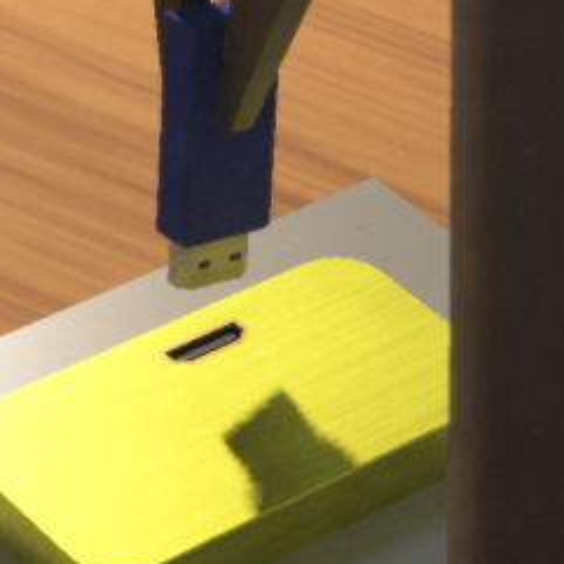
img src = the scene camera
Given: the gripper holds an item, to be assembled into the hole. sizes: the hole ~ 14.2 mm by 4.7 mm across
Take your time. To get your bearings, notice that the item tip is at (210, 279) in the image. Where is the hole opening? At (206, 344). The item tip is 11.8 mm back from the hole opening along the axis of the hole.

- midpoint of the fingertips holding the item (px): (205, 106)
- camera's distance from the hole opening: 56.4 cm
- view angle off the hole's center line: 52°
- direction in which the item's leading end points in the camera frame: [-0.10, 0.90, 0.42]
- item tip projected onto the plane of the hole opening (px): (212, 336)
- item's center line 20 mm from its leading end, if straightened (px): (207, 179)

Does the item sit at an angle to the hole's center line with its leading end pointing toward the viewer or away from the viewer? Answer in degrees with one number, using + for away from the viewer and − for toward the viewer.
-11

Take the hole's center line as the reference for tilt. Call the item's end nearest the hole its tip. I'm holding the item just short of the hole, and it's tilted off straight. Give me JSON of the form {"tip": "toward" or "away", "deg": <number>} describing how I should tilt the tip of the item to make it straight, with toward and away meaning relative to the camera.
{"tip": "away", "deg": 11}

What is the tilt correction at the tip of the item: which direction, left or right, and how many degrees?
Right, 4°

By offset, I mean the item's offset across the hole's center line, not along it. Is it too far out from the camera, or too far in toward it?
Too far out from the camera, 2.1 mm.

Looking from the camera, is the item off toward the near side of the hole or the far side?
Far side

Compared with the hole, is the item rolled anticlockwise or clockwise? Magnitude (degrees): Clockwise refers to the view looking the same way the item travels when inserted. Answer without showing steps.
0°
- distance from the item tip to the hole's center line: 2.3 mm
